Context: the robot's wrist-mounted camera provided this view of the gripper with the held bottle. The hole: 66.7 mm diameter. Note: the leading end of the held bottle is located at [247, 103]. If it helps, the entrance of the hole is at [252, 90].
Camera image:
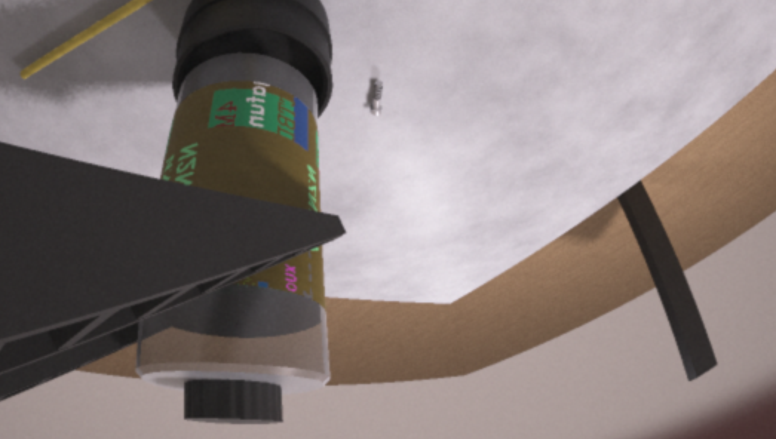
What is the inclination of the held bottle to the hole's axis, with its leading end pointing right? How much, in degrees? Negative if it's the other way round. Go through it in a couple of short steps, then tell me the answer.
Leading end at [247, 103]
50 mm back along its center line: [239, 196]
If it were straight, that would be at [245, 194]
The difference has a component of 6.2 px left
At about 2.52 px/mm, that's 6.2 / 2.52 = 2.5 mm
Its tail end leans asin(2.5 / 50) = 3° that way, so its leading end points right
Final answer: +3
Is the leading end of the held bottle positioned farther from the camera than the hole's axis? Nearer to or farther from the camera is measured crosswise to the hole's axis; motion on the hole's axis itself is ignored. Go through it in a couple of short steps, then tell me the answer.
Leading end at [247, 103], hole at [252, 90]
Gap along the axis ≈ 4.4 mm
Pushed straight in, it lands at [248, 97]
Its miss has a component of 6.3 px farther from the camera
Scale that way ≈ 1.56 px/mm
Offset = 6.3 / 1.56 = 4.0 mm
Final answer: Yes
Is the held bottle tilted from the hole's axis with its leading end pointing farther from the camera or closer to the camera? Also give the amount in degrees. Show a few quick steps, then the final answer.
If it were straight, the held bottle would be seen about 45° from end-on
It's seen about 47° from end-on
Its tail end leans 47 - 45 = 2° farther from the camera, so its leading end points closer to the camera
Final answer: Closer, 2°
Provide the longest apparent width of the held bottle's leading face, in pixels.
129 px
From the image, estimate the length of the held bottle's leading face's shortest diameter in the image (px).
89 px
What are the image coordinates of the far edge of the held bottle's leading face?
[246, 143]
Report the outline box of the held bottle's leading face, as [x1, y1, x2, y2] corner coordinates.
[184, 53, 312, 144]
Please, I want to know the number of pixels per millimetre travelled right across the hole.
2.1
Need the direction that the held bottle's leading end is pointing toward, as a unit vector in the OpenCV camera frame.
[-0.09, -0.83, 0.56]
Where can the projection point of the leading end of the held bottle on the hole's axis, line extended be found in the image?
[251, 97]
